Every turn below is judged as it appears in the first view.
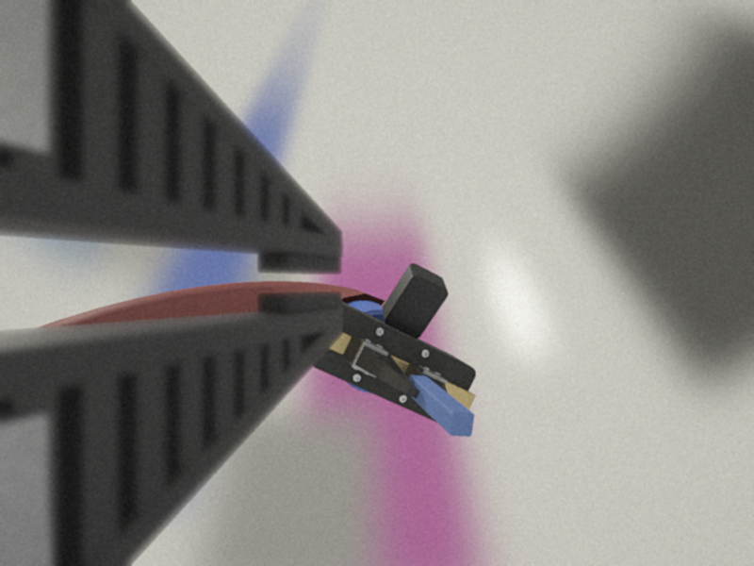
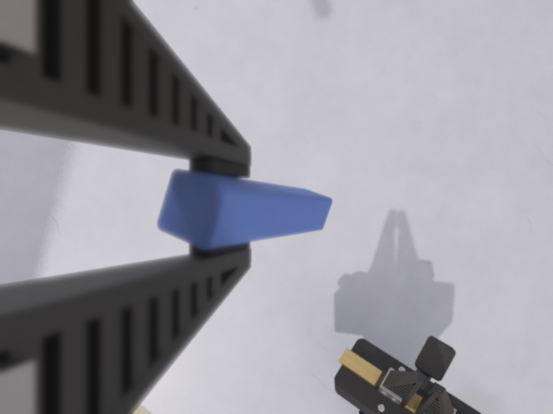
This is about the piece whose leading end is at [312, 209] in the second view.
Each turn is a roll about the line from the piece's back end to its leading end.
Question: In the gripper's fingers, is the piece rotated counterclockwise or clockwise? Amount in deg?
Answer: Counterclockwise, 19.5°
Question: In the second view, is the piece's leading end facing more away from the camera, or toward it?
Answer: Away
